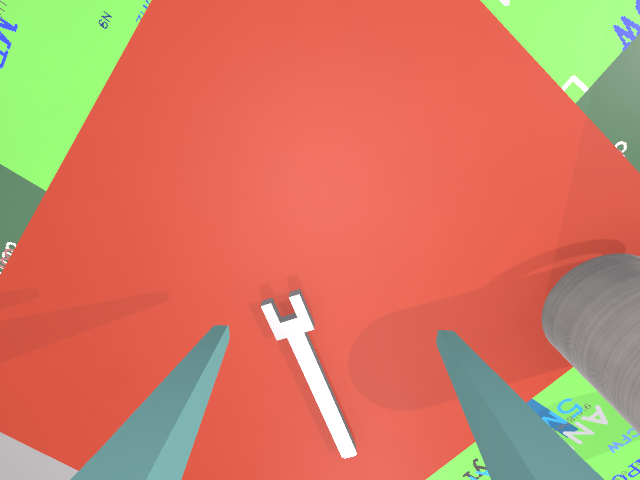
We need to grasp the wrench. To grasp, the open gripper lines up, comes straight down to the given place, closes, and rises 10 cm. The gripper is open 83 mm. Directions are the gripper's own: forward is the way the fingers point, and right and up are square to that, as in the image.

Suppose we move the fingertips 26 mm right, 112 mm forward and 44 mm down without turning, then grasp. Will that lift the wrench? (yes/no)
no

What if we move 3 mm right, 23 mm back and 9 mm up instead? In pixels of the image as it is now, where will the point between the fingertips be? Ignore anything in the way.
(346, 352)

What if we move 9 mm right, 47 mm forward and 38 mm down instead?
(344, 341)

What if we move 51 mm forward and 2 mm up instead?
(330, 274)

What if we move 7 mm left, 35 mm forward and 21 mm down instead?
(315, 327)

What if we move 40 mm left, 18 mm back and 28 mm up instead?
(214, 291)

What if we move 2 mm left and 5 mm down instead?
(328, 343)
